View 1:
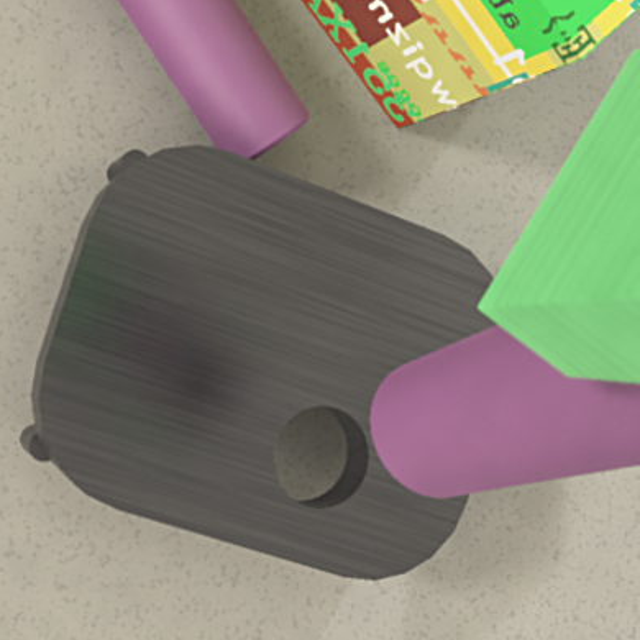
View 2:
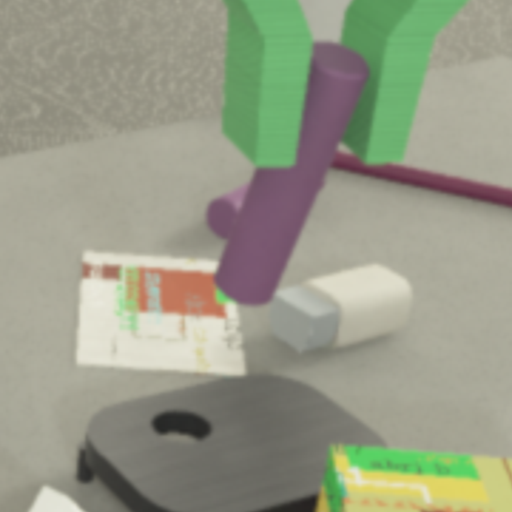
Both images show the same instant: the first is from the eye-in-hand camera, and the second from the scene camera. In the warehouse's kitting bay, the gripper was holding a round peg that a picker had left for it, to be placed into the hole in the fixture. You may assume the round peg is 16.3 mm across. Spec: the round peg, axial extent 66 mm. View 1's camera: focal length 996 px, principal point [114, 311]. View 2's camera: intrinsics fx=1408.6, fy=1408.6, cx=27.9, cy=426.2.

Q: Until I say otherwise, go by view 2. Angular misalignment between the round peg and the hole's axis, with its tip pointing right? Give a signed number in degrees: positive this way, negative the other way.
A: -12
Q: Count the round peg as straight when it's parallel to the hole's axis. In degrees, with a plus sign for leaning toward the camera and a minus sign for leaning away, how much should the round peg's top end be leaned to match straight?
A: -9°
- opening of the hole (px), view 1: [322, 457]
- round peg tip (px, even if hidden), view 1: [429, 429]
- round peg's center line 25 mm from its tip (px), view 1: [568, 388]
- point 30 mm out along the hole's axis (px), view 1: [418, 486]
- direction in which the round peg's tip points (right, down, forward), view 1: [-0.23, 0.26, 0.94]
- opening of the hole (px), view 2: [181, 425]
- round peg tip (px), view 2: [242, 288]
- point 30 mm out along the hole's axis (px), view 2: [194, 328]
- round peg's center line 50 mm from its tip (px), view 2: [311, 120]
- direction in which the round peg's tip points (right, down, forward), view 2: [-0.22, 0.72, 0.66]
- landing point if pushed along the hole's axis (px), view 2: [221, 431]
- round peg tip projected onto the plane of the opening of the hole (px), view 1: [286, 402]
